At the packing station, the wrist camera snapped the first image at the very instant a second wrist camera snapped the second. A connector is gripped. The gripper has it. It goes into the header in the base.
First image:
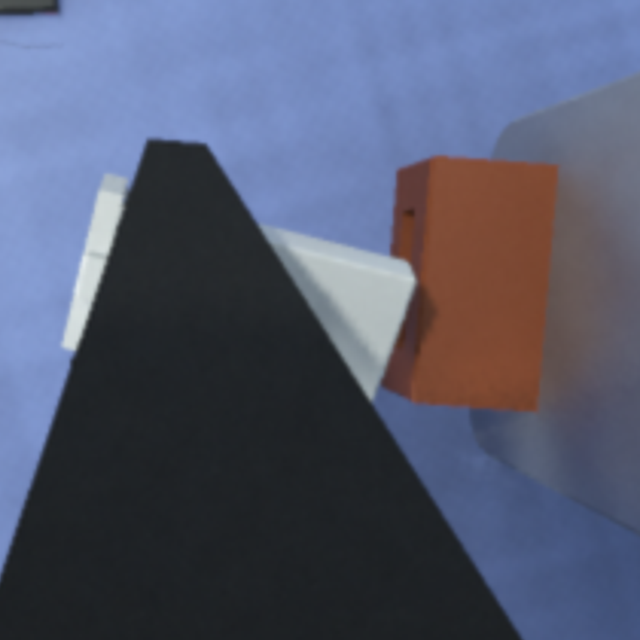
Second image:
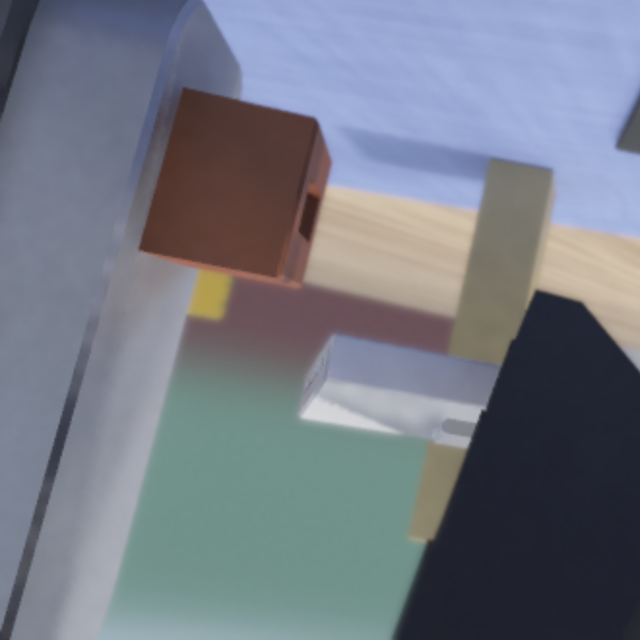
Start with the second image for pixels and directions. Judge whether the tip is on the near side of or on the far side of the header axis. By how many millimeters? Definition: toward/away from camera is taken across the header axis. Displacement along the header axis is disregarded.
Near side, 5.7 mm

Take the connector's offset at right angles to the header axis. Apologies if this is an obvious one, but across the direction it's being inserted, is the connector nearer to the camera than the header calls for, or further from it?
nearer

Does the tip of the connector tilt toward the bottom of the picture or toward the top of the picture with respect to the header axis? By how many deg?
0°

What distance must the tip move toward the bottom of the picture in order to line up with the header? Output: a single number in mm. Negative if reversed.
-15.2

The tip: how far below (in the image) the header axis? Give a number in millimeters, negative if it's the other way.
15.2

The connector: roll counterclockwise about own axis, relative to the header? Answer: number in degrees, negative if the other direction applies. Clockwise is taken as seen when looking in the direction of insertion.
-21

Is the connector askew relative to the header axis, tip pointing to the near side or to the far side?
Near side

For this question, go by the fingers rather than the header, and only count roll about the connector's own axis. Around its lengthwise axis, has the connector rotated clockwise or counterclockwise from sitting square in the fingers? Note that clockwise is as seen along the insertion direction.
Counterclockwise
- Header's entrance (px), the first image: [403, 278]
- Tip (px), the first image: [389, 338]
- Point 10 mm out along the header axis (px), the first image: [303, 271]
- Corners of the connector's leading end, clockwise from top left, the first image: [410, 261], [418, 279], [369, 415], [364, 392]
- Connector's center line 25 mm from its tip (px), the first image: [108, 266]
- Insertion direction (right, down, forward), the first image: [1.00, 0.07, 0.03]
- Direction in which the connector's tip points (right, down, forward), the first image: [0.97, 0.25, 0.04]
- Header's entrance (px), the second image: [310, 212]
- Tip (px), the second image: [313, 377]
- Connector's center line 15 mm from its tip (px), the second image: [469, 404]
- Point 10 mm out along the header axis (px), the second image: [410, 233]
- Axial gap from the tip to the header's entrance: 4.3 mm
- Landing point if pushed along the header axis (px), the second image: [265, 368]
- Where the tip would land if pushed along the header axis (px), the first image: [439, 342]
